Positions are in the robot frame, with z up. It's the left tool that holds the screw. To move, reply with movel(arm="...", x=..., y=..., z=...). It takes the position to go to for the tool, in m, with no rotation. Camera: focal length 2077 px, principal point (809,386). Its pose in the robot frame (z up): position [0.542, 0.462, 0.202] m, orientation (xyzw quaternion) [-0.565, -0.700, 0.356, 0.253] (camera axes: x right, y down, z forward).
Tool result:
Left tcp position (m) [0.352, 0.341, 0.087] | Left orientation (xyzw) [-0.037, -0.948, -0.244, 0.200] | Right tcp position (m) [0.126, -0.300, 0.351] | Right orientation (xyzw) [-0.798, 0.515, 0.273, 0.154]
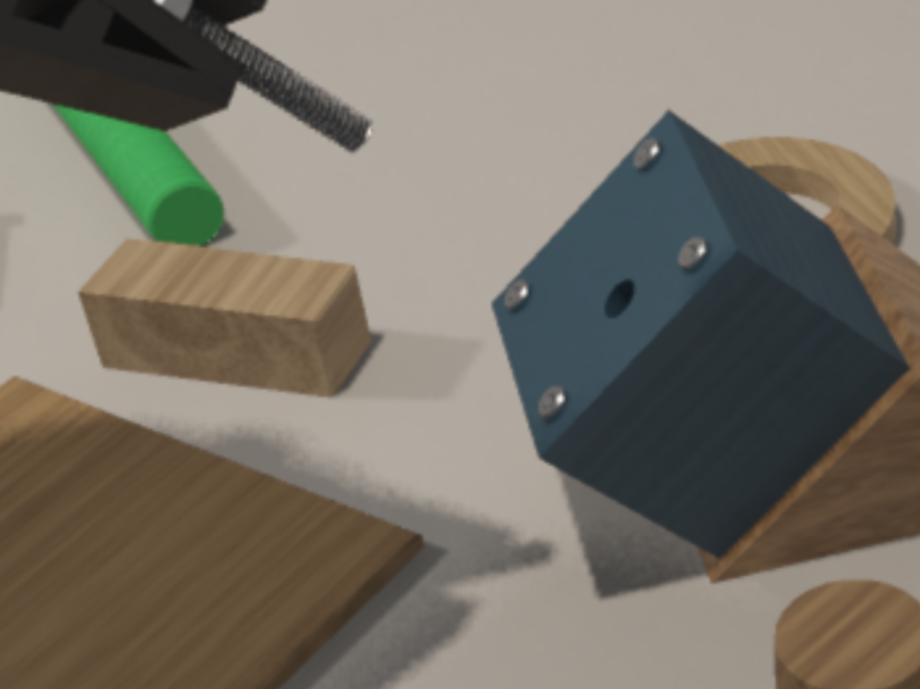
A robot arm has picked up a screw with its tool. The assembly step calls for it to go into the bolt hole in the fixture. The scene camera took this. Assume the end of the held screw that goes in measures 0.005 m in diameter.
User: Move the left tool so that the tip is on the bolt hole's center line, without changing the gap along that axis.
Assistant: movel(arm="left", x=0.352, y=0.341, z=0.087)

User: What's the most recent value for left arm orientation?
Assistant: [-0.037, -0.948, -0.244, 0.200]

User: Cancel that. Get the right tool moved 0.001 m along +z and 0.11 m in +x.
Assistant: movel(arm="right", x=0.236, y=-0.300, z=0.352)
